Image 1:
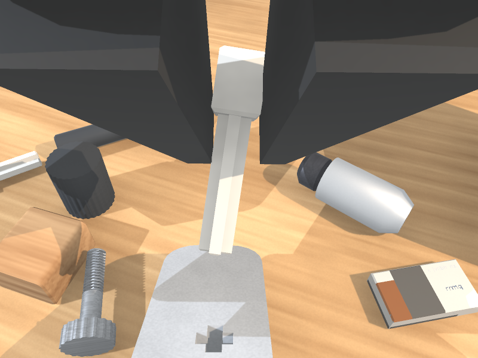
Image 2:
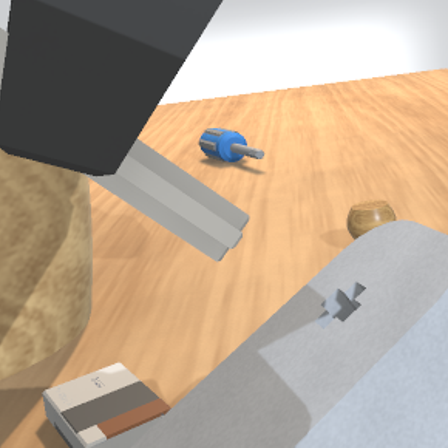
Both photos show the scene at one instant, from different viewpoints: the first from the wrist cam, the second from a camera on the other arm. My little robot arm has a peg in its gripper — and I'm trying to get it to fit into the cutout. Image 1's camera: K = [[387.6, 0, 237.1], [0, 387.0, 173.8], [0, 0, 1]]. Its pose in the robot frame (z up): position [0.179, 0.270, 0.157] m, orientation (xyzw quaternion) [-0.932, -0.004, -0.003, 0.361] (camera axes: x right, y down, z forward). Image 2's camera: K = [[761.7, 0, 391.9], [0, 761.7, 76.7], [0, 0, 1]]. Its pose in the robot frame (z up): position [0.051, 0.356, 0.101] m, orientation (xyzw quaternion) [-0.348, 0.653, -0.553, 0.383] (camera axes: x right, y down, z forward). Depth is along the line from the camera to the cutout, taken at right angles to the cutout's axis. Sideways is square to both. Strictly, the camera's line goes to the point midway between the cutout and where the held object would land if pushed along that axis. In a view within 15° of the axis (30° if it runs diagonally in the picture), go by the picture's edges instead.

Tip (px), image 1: (215, 251)
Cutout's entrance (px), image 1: (214, 338)
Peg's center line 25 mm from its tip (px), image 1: (228, 159)
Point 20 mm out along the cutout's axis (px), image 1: (213, 274)
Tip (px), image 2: (234, 239)
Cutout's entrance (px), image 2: (340, 304)
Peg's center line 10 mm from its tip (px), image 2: (184, 205)
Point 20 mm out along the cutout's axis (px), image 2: (276, 221)
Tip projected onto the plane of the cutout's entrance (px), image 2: (309, 334)
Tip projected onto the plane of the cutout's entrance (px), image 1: (215, 320)
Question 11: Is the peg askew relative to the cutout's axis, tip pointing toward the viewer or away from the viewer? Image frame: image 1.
Toward
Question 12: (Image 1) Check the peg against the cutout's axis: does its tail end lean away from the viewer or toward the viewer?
Away
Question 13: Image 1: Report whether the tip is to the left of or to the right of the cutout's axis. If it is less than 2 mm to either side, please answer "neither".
neither
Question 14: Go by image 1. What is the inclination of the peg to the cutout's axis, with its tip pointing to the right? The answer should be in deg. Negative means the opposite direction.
-9
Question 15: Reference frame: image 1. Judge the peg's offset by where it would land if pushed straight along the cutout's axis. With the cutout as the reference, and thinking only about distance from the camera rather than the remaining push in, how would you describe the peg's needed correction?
Closer to the camera
